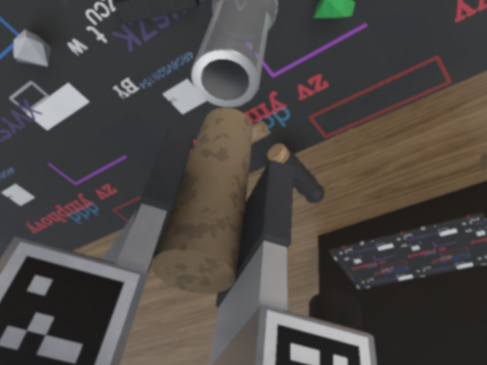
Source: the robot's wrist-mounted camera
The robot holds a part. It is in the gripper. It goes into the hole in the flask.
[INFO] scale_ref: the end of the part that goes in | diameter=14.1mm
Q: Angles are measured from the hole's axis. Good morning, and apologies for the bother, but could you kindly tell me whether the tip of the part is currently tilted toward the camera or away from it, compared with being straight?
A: Toward
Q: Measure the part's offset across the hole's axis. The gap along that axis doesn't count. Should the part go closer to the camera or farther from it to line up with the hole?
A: Farther
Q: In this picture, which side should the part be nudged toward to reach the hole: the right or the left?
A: It should be nudged toward the left.
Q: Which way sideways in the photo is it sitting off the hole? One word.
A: right
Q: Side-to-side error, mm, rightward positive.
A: 4 mm
